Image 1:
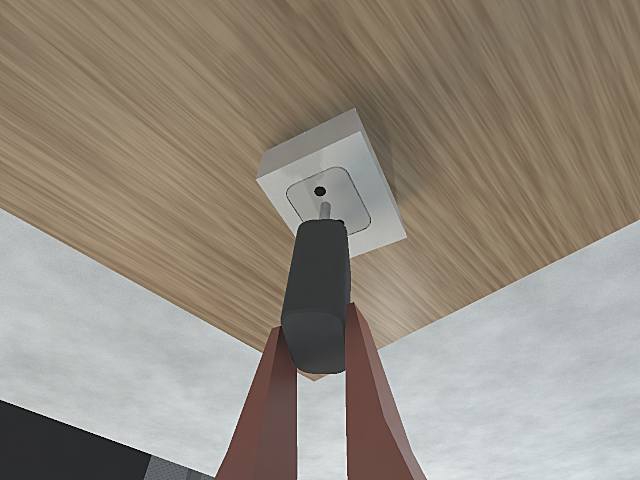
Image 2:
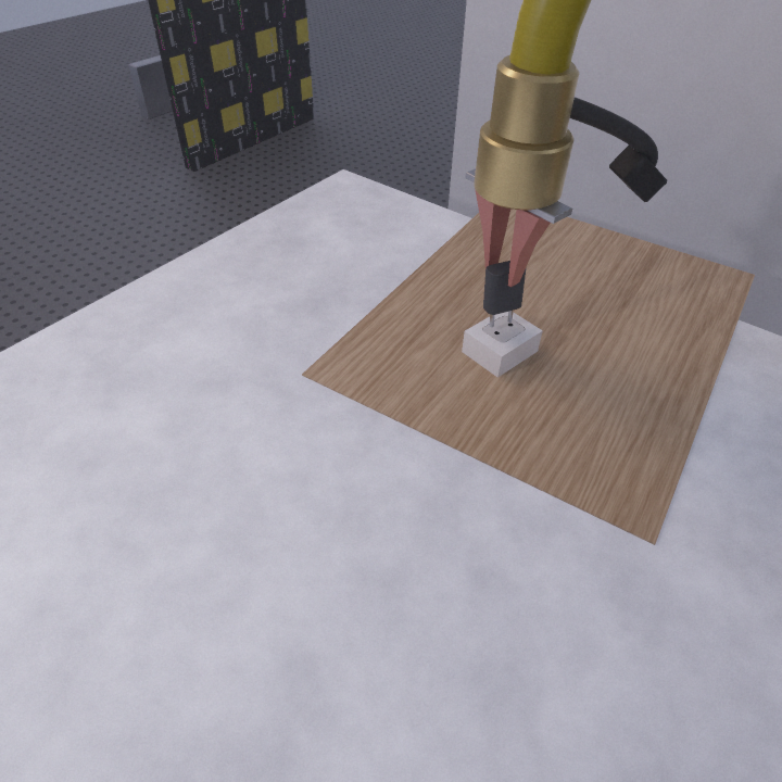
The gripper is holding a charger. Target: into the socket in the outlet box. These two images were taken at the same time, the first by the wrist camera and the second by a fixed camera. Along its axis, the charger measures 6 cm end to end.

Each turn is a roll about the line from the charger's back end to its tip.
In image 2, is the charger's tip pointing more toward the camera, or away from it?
Away
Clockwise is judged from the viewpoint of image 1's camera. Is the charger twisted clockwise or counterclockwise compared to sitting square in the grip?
Clockwise
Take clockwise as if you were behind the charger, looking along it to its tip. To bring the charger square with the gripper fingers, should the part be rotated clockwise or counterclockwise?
Counterclockwise
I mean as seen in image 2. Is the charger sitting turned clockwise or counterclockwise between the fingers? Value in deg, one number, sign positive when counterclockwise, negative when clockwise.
-20
